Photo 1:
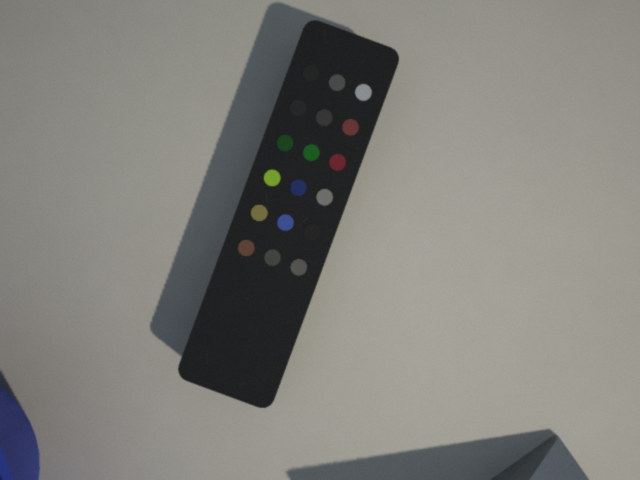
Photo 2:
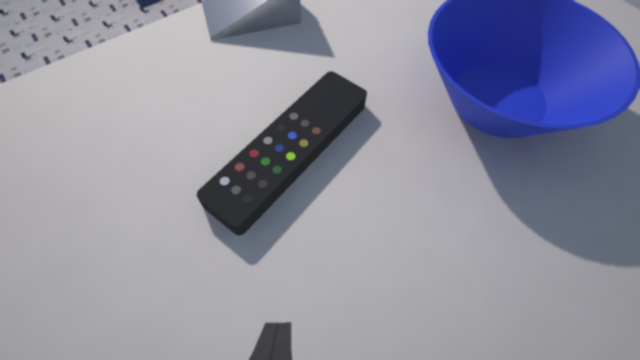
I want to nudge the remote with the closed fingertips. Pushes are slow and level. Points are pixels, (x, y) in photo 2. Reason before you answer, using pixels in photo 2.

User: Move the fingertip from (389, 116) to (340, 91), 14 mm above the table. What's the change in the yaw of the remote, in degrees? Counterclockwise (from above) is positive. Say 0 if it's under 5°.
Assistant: Center of mass: (289, 145)
Looking along the push, its line passes 69 mm right of the center of mass.
Pushing on the right turns it counterclockwise.
Answer: 14
